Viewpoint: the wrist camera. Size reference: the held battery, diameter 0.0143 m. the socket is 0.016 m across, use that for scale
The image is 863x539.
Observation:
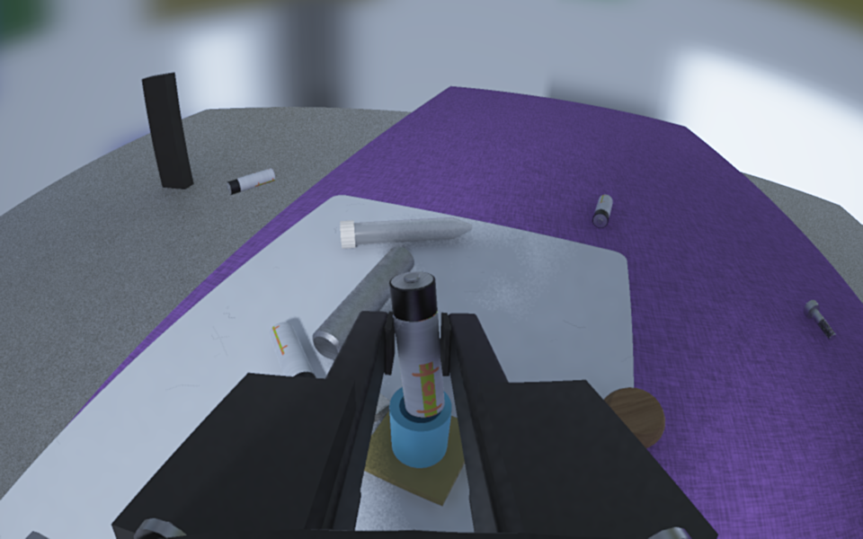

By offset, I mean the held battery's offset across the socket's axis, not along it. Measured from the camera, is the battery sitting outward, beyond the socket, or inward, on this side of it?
Inward

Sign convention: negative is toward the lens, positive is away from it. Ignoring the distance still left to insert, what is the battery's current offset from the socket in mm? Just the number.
-1.4

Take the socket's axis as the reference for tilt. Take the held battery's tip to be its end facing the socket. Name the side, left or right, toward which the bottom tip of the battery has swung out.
right

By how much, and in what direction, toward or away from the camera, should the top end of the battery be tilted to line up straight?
12° toward the camera

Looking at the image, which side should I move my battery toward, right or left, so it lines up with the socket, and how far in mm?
Left, 1.6 mm

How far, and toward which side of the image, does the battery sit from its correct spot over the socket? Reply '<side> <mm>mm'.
right 1.6mm
